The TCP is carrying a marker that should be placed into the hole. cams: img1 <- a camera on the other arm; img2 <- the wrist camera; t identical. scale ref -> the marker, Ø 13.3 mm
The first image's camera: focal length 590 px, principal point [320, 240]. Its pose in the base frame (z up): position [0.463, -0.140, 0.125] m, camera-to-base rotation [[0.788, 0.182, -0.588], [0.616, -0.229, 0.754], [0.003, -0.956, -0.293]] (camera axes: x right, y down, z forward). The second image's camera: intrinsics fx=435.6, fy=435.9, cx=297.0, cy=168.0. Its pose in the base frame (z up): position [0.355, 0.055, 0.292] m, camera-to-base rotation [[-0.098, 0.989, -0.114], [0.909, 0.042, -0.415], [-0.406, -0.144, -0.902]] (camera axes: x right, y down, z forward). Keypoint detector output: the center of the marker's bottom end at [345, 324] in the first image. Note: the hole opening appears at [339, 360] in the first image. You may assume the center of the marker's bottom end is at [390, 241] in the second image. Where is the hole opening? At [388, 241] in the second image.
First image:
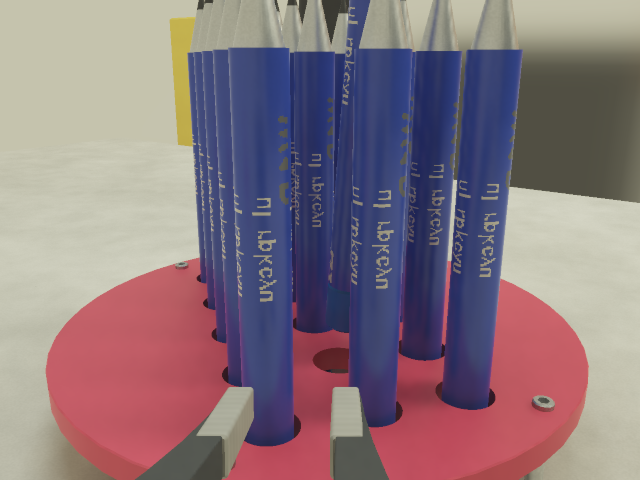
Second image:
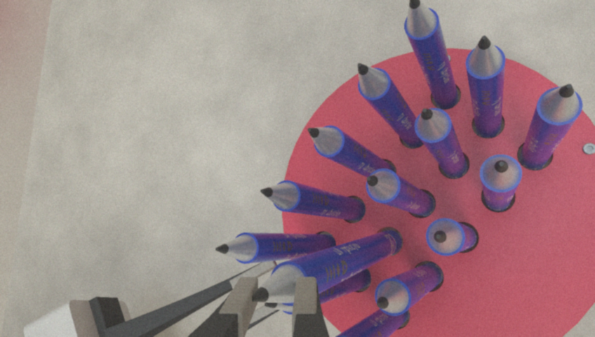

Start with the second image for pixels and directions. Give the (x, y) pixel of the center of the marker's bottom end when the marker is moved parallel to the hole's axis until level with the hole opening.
[394, 241]
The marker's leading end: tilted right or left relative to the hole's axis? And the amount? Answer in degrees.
1.8 degrees right
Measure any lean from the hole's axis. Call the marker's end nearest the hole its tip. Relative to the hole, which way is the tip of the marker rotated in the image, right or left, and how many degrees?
Right, 1.8 degrees
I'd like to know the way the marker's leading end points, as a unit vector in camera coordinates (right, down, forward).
[0.43, 0.05, 0.90]
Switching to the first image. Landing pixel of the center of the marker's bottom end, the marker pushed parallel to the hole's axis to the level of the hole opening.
[345, 355]
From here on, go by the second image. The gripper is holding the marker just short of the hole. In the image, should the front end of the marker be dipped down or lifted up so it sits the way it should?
down
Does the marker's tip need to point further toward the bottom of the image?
Yes
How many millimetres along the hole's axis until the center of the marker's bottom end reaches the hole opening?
11 mm
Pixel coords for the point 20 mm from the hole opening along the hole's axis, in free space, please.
[380, 241]
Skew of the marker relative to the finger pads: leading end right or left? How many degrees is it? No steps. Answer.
23.5 degrees right
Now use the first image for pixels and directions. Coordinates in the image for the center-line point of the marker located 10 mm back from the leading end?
[348, 296]
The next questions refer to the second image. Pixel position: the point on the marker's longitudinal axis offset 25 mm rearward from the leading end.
[378, 246]
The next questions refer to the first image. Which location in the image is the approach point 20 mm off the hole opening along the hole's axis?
[339, 302]
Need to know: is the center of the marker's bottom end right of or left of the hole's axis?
Right
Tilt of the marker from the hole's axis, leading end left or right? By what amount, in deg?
3.6 degrees left
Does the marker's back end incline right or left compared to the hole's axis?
Right
